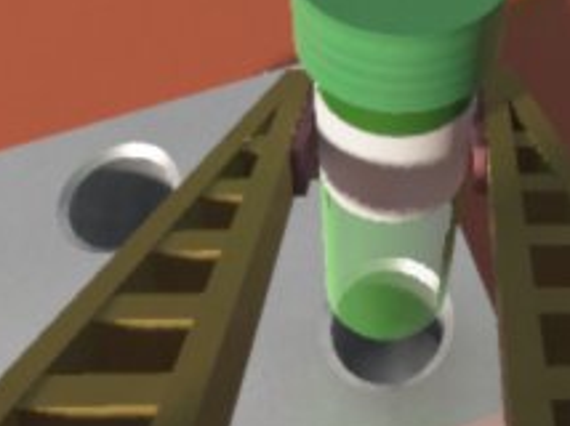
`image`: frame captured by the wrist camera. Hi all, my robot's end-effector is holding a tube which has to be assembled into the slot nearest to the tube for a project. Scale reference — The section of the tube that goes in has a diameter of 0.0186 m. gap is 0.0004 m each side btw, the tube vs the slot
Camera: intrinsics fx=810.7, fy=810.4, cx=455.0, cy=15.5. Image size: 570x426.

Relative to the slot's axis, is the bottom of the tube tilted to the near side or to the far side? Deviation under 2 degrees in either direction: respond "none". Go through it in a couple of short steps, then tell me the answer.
If it were straight, the tube would be seen about 22° from end-on
It's seen about 28° from end-on
Its tail end leans 28 - 22 = 6° to the far side, so its bottom points to the near side
So: Near side
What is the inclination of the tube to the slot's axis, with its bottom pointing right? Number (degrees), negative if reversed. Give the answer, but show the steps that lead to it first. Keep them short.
Bottom at [387, 283]
50 mm back along its center line: [398, 60]
If it were straight, that would be at [354, 100]
The difference has a component of 52.0 px right
At about 9.17 px/mm, that's 52.0 / 9.17 = 5.7 mm
Its tail end leans asin(5.7 / 50) = 7° that way, so its bottom points left
So: -7
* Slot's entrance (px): [387, 321]
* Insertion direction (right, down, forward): [0.01, 0.65, 0.76]
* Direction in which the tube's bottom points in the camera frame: [-0.08, 0.73, 0.68]
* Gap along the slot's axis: 15.3 mm
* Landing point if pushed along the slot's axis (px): [394, 319]
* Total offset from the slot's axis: 1.3 mm
